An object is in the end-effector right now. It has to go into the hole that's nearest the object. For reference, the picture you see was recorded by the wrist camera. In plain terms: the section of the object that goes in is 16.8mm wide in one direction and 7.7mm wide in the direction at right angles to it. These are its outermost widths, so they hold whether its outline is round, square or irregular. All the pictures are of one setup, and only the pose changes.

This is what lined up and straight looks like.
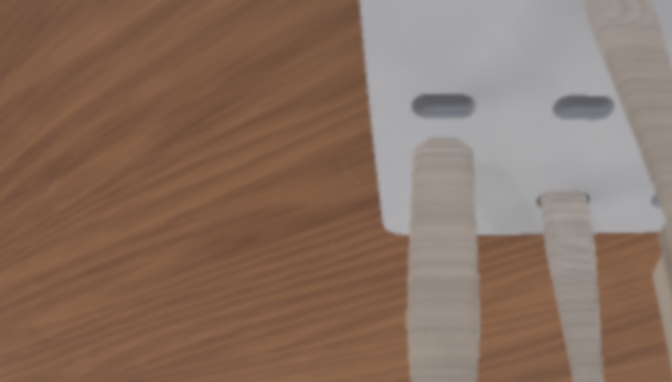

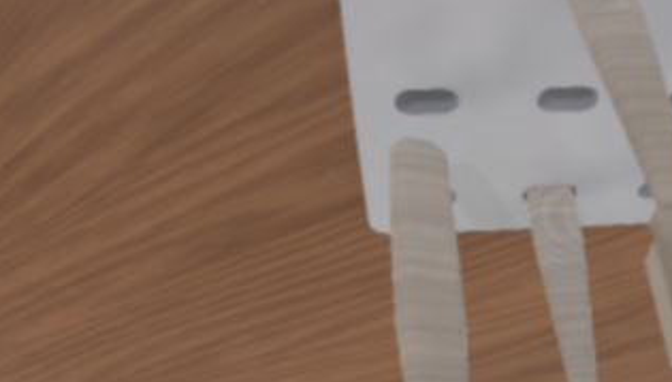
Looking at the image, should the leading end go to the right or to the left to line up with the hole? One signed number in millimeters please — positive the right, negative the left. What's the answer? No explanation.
3.0

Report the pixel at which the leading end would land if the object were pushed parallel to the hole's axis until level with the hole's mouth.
[416, 108]

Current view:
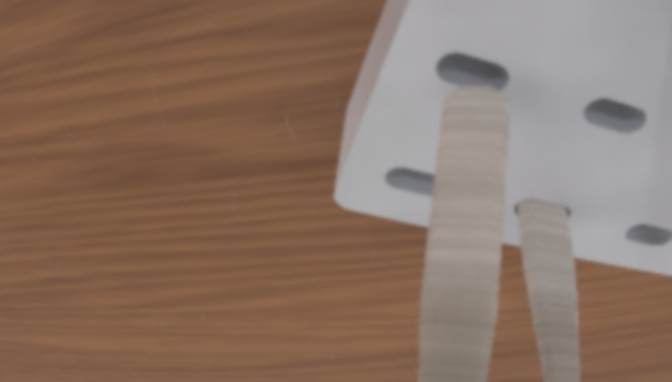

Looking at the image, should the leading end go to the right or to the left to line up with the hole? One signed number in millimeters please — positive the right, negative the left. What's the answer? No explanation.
-1.0

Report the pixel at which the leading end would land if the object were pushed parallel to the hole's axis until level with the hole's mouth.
[477, 83]

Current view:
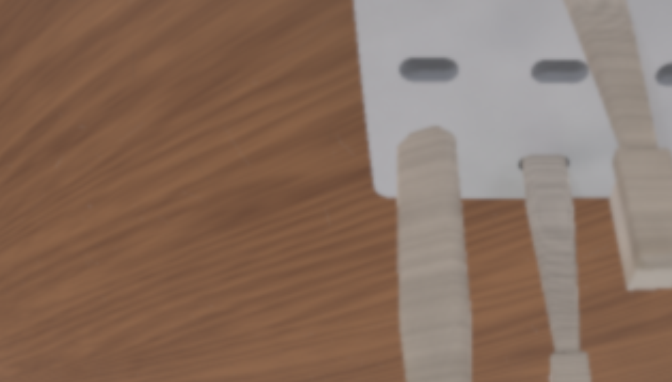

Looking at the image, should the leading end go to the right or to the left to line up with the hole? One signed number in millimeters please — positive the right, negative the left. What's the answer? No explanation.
0.3

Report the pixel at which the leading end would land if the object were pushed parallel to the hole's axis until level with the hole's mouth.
[428, 56]

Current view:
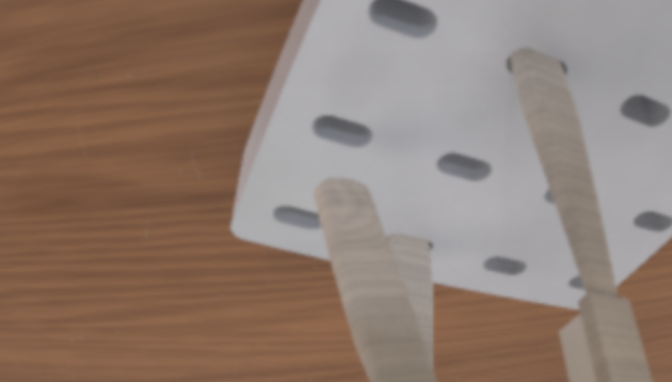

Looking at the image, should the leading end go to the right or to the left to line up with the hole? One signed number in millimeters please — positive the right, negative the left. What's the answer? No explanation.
0.2

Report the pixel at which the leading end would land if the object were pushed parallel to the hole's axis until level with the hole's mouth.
[341, 141]

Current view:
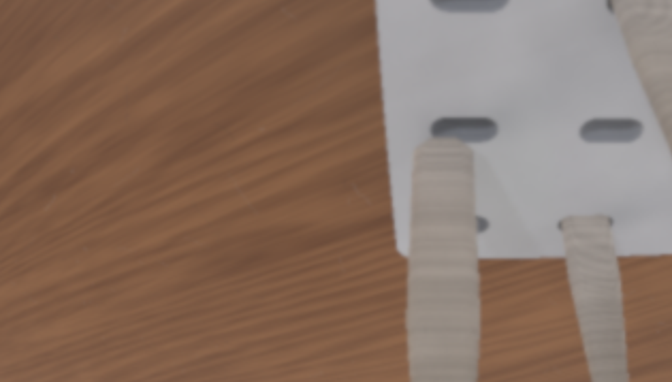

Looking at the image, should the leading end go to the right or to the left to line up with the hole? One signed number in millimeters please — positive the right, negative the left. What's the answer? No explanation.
5.9

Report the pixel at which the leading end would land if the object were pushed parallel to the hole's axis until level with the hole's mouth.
[443, 136]

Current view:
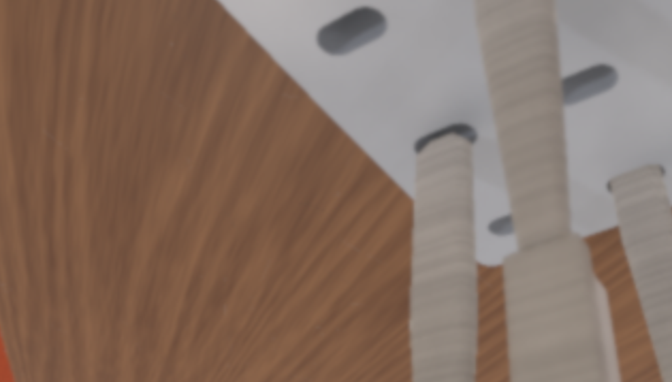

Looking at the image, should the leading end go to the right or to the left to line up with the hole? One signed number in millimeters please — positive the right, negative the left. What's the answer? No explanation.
0.4

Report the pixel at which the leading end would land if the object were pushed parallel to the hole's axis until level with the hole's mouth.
[444, 139]

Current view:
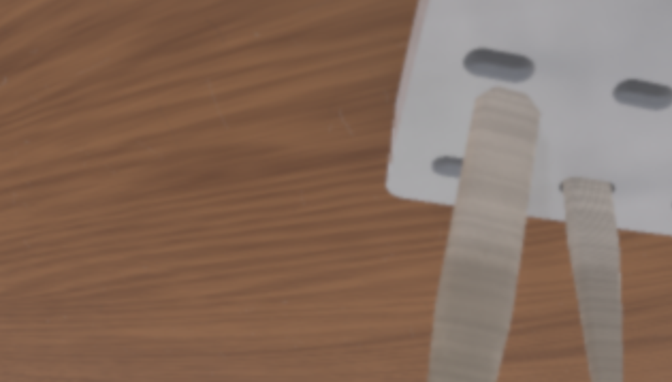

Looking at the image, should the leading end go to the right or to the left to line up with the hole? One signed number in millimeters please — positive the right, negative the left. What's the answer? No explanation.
-2.5

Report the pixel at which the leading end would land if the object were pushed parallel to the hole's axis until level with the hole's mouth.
[508, 66]
